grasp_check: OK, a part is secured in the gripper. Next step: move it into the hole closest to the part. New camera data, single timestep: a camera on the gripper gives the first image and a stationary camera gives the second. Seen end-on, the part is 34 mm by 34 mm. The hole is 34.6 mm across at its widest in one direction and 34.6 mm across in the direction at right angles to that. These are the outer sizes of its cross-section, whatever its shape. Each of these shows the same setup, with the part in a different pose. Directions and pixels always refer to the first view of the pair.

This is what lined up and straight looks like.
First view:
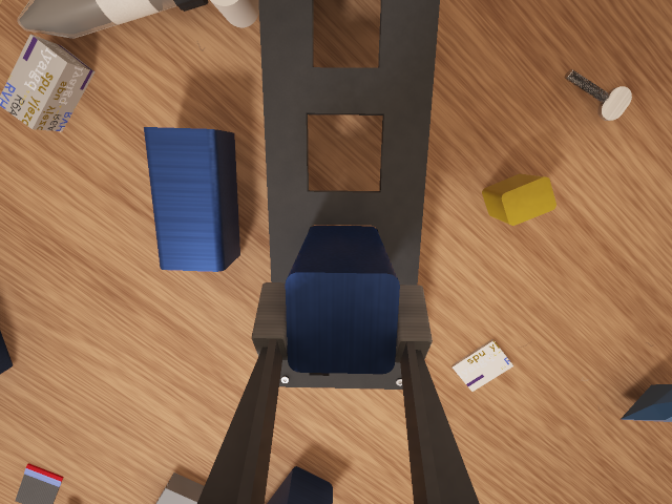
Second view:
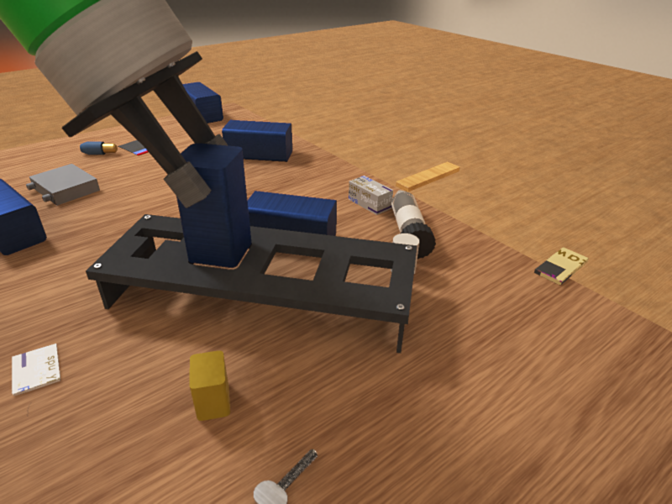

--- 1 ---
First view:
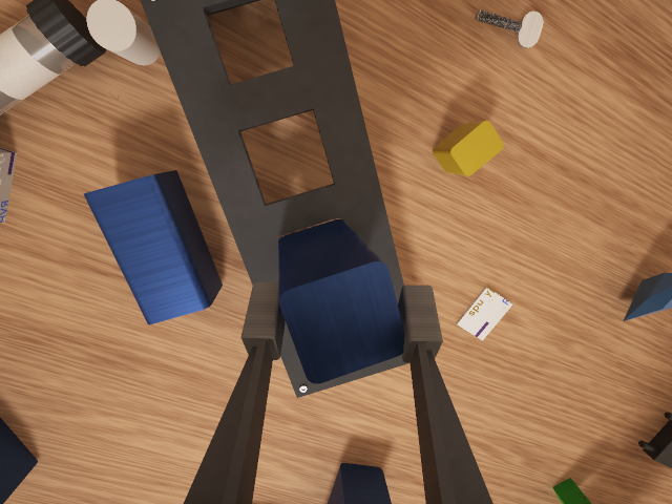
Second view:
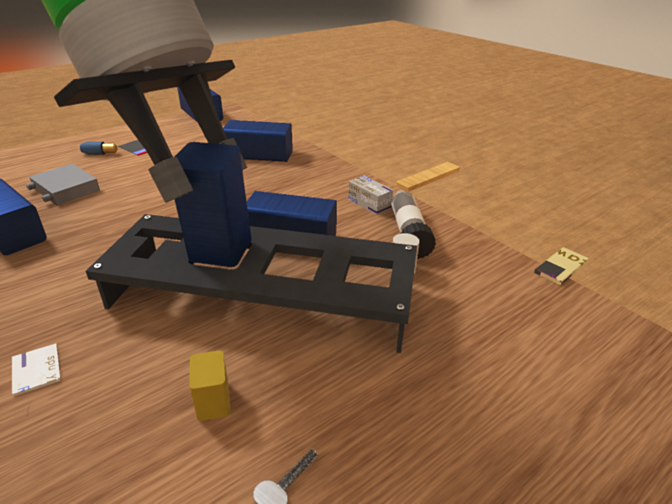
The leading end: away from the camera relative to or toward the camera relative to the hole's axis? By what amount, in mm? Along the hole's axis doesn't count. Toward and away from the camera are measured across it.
Toward, 0.2 mm

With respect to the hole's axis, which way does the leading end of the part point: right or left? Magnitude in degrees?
Left, 4°

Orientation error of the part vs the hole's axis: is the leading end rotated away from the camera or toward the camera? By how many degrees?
0°

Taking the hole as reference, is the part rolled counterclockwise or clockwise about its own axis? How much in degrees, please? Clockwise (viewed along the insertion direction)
0°

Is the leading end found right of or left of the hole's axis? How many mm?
0.0 mm
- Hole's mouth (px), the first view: x=320, y=258
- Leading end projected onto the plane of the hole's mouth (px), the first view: x=320, y=258
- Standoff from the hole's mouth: 2.6 mm

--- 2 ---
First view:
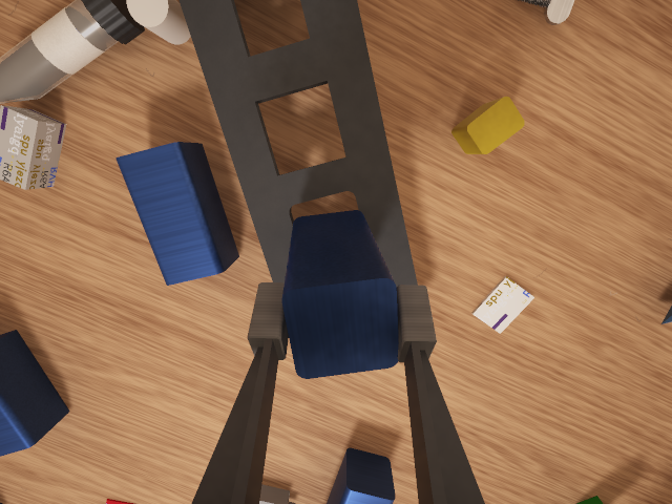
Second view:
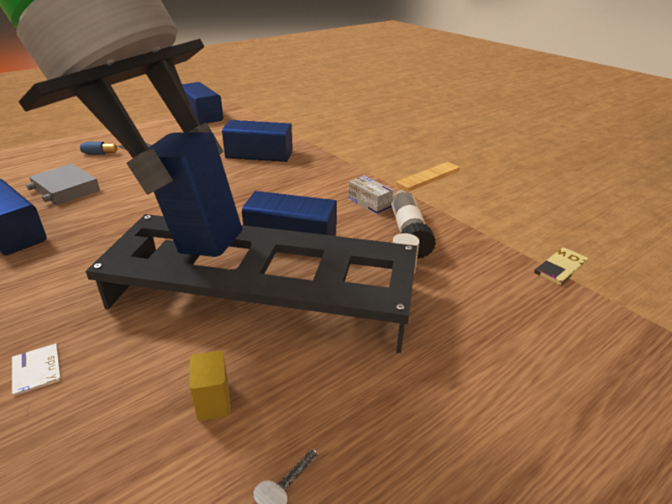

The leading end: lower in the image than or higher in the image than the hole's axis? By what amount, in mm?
Lower, 5.8 mm

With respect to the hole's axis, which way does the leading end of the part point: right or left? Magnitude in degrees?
Left, 5°

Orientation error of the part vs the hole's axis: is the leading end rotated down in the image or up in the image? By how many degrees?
Up, 8°

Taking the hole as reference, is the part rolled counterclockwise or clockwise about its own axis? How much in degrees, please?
Clockwise, 9°

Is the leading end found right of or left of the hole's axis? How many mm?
Right, 1.7 mm
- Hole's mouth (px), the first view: x=329, y=230
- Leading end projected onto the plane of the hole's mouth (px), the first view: x=332, y=241
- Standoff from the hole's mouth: 8.9 mm

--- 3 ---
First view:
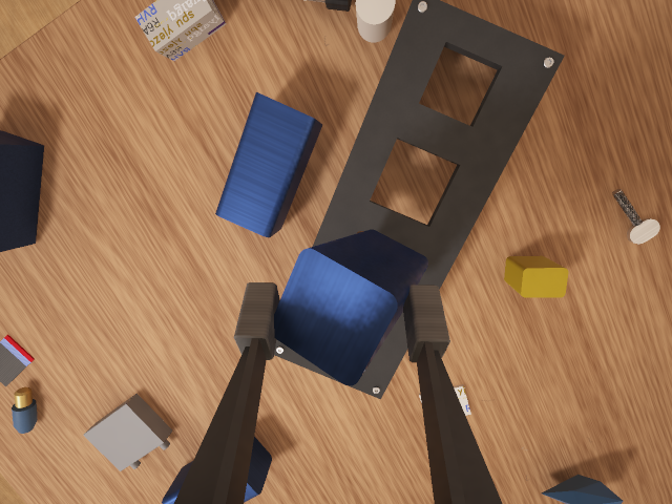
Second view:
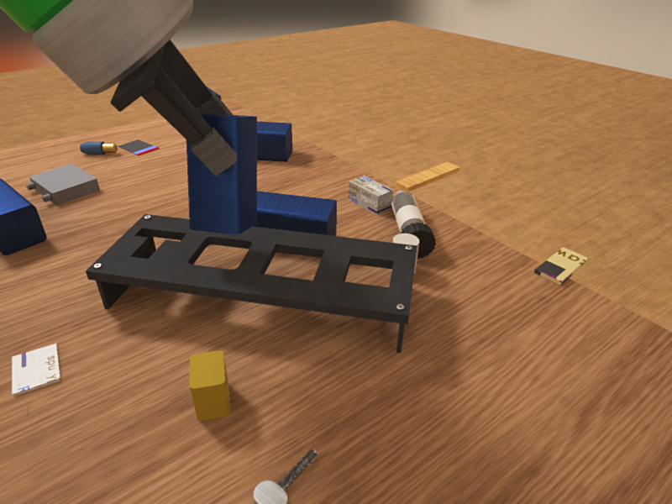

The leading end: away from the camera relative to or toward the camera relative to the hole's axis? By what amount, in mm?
Toward, 4.2 mm

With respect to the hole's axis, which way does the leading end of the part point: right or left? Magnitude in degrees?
Right, 16°

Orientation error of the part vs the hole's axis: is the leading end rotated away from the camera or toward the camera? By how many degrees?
Away, 7°

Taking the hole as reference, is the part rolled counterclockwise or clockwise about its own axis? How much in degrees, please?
Clockwise, 1°

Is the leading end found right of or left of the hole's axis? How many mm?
Right, 4.7 mm
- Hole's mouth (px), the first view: x=374, y=268
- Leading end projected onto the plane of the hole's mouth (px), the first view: x=381, y=260
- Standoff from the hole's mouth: 22.7 mm
